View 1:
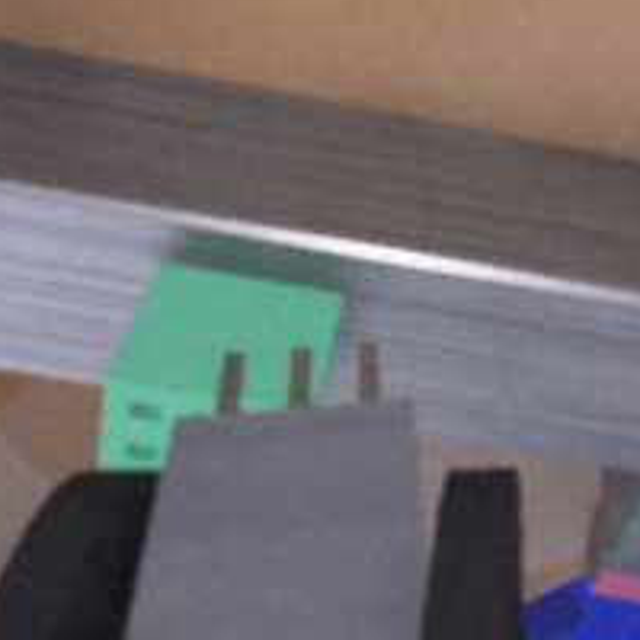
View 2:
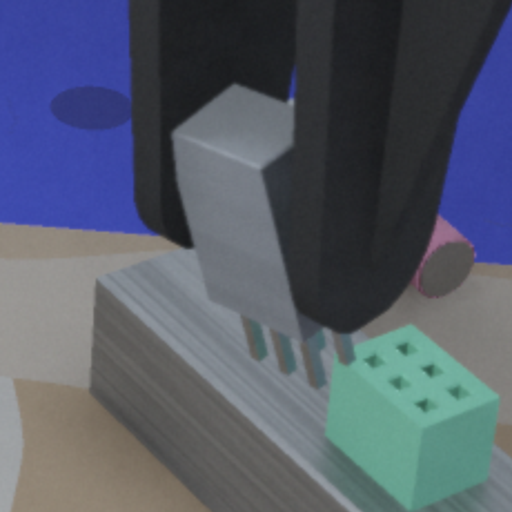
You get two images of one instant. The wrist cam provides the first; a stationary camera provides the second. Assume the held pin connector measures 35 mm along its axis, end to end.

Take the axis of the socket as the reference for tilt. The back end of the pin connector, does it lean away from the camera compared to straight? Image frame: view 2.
No

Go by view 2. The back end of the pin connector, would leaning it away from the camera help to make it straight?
Yes

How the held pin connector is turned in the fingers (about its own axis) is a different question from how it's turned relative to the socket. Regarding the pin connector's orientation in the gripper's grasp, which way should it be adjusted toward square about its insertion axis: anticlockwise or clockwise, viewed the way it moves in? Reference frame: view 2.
Anticlockwise

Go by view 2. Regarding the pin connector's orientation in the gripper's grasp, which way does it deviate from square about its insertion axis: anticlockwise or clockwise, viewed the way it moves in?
Clockwise

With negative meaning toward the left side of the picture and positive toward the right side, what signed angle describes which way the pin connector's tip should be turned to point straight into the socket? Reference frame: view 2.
-16°

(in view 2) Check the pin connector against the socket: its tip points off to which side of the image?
Right

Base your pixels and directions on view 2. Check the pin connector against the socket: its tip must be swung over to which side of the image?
Left

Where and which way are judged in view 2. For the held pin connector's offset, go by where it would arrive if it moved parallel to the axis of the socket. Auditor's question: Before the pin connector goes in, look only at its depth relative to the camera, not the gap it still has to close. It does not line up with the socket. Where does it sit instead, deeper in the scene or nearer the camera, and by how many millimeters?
Nearer the camera, 2.5 mm

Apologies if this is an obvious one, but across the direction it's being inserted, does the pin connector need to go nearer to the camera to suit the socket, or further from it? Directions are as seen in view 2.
further

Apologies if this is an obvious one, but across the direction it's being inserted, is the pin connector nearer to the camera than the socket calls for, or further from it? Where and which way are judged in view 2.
nearer

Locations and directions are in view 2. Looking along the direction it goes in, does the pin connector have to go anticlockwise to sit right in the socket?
No

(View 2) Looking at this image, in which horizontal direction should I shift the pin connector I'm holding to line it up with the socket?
To the right.

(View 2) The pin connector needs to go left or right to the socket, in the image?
Right

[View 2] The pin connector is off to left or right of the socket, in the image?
Left
